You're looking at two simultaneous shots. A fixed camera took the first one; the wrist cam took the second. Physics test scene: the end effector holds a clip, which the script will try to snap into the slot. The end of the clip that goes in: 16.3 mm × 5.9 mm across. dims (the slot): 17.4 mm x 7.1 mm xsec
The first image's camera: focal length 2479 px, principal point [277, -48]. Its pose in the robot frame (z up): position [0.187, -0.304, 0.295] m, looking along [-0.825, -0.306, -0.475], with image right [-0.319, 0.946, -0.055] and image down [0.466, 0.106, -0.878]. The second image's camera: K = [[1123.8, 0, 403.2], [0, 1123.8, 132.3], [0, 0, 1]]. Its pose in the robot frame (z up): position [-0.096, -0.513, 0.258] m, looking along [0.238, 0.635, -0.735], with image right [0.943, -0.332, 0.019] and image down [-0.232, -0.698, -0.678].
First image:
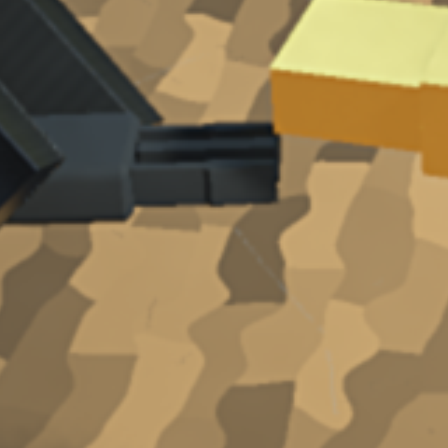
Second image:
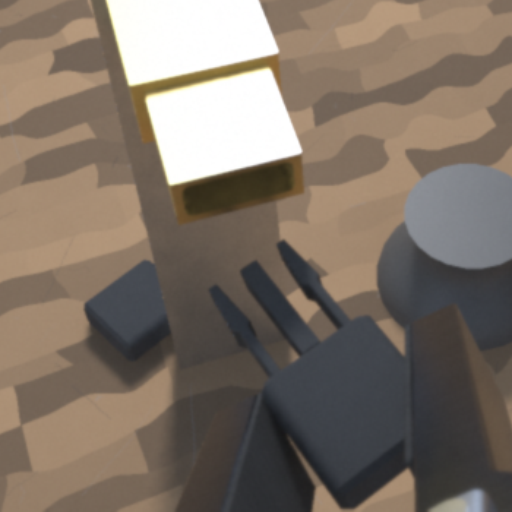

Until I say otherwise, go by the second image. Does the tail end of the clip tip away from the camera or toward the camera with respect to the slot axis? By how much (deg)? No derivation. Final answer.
Away, 2°
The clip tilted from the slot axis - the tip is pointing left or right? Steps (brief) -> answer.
Tip at [250, 272]
30 mm back along its center line: [354, 407]
If it were straight, that would be at [300, 432]
The difference has a component of 59.4 px right
At about 6.85 px/mm, that's 59.4 / 6.85 = 8.7 mm
Its tail end leans asin(8.7 / 30) = 17° that way, so its tip points left
Answer: Left
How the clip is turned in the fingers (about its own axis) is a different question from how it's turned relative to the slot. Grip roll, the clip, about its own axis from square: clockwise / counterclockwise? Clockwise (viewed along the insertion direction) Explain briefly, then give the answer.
Across its tip, its midline runs from [212, 298] to [287, 247]
Square in the fingers, that would run from [216, 302] to [284, 242]
So it's rolled about 14° clockwise
Answer: Clockwise
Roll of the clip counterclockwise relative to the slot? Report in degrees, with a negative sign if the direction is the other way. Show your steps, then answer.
Across its tip, its midline runs from [212, 298] to [287, 247]
Matched to the slot, that would run from [210, 294] to [288, 251]
So it's rolled about 9° counterclockwise
Answer: 9
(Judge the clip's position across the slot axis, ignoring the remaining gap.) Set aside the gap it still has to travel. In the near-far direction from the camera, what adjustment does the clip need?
Move it nearer the camera.
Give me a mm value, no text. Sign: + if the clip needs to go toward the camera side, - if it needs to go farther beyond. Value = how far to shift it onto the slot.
16.8
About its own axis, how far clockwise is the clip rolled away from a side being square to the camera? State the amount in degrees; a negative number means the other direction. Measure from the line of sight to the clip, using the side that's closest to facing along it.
8
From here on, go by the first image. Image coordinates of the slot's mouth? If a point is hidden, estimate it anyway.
[296, 61]
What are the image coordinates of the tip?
[278, 161]
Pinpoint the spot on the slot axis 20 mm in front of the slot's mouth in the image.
[156, 43]
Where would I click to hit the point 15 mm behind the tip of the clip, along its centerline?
[170, 165]
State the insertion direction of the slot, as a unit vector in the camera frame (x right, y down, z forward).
[0.95, 0.11, -0.31]
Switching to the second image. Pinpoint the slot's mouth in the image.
[239, 189]
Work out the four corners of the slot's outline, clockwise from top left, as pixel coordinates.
[180, 188], [292, 160], [295, 189], [186, 217]
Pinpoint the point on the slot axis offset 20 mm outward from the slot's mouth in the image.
[273, 291]
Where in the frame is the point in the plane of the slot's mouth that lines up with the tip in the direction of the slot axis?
[244, 255]
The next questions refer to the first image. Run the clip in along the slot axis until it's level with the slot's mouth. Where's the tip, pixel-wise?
[304, 165]
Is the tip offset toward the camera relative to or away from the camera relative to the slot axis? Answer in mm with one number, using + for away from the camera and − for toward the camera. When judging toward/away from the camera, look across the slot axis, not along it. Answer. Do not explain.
9.9
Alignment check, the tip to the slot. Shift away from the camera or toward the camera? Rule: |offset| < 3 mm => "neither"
Toward
